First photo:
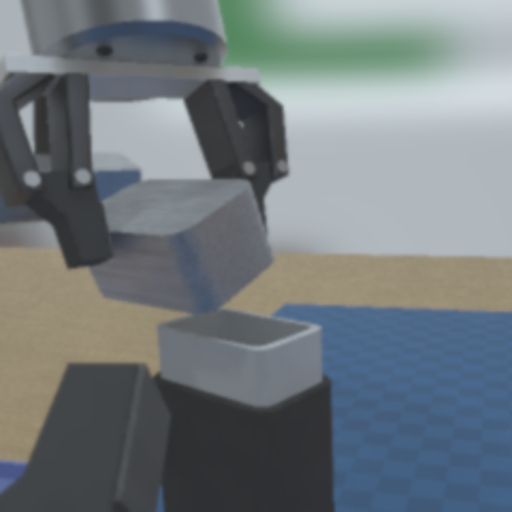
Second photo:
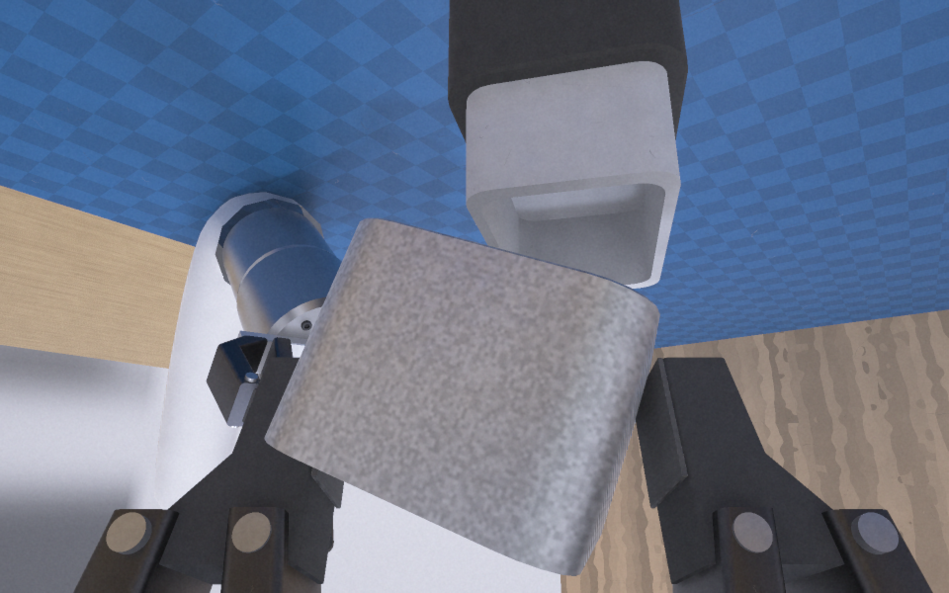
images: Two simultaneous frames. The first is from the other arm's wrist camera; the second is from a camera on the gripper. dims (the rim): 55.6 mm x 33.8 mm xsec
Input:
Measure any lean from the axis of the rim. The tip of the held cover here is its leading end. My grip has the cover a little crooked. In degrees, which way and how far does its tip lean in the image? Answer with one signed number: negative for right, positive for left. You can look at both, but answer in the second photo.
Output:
-21°

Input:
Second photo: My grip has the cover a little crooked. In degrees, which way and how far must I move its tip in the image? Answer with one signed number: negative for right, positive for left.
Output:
21°

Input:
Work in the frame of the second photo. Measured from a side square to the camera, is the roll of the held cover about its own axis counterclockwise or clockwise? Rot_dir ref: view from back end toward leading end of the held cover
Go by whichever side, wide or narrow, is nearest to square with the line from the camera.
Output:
Counterclockwise

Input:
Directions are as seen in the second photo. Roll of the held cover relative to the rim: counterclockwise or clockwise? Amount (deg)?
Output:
1 degree counterclockwise

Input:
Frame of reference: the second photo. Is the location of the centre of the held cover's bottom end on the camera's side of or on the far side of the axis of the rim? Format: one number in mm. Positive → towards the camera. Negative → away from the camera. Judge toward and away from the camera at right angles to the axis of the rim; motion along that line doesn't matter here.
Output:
16.4

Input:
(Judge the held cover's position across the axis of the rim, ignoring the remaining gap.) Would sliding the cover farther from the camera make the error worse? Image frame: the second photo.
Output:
No

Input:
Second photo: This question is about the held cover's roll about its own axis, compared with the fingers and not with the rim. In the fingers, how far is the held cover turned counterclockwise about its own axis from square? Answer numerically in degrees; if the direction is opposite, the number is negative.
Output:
16

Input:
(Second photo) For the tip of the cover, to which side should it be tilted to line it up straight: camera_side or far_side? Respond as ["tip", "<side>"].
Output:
["tip", "far_side"]

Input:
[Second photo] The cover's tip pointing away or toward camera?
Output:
toward

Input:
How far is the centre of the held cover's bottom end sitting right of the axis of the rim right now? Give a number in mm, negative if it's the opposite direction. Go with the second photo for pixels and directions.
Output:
-9.1

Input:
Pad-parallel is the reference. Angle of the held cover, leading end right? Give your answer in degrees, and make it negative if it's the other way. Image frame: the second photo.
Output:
20
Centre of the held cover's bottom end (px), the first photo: x=186, y=276
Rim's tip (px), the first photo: x=237, y=326
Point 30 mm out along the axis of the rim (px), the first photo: x=233, y=244
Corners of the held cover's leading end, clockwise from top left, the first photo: x=92, y=296, x=168, y=244, x=283, y=255, x=209, y=318
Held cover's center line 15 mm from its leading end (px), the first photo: x=171, y=240
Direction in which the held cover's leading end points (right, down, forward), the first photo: [0.24, 0.84, 0.49]
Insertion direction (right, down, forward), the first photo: [0.02, 0.97, 0.22]
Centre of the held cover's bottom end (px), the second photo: x=529, y=317
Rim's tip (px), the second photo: x=578, y=249
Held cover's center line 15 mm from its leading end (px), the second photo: x=498, y=405
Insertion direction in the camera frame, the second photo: [0.00, -0.95, 0.30]
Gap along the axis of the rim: 18.0 mm
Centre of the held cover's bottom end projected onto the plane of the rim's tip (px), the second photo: x=526, y=216
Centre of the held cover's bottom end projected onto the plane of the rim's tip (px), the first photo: x=189, y=324

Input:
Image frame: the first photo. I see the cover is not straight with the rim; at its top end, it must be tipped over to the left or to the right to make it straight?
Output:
It must be tipped to the right.

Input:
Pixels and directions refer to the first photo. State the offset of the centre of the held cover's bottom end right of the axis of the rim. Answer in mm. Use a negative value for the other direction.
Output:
-17.2

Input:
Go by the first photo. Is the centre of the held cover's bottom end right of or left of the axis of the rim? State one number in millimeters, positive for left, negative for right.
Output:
17.2
